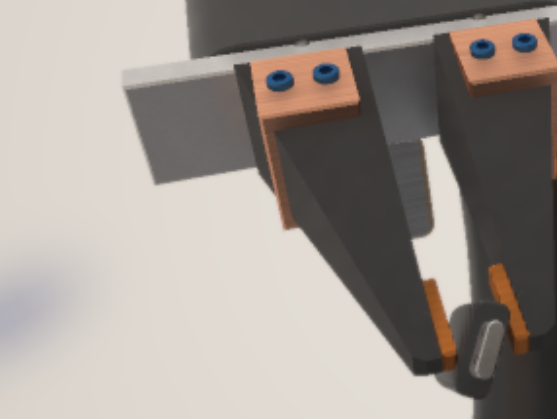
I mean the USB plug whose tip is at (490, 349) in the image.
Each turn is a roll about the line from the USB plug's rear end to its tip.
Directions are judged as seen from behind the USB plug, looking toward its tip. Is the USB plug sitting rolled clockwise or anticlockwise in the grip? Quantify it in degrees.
28.0° anticlockwise
